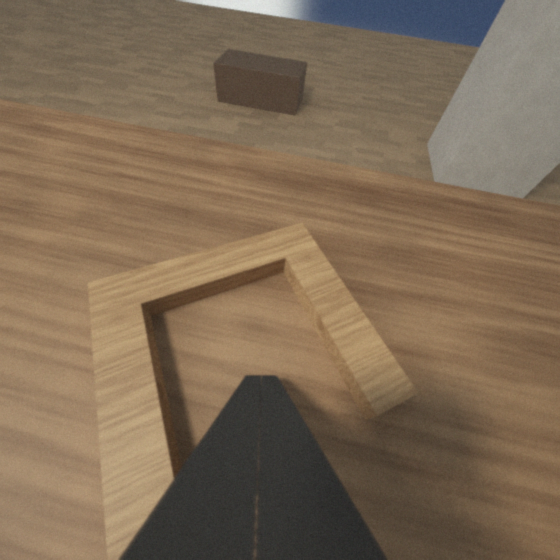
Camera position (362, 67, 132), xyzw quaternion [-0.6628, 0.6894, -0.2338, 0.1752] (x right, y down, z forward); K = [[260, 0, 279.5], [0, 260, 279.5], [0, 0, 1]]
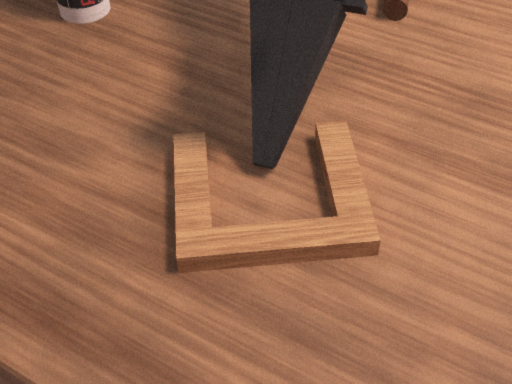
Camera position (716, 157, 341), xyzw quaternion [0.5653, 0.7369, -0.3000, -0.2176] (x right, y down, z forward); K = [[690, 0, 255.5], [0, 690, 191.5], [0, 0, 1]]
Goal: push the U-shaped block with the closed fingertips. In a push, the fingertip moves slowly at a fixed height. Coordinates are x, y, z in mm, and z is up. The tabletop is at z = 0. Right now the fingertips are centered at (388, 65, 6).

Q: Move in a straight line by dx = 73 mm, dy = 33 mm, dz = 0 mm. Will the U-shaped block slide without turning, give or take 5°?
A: Yes

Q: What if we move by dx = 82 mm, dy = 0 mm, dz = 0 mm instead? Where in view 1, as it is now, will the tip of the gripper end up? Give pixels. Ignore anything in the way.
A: (258, 248)

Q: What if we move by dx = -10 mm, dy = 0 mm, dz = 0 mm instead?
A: (262, 407)

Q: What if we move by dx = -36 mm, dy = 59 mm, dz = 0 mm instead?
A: (100, 497)
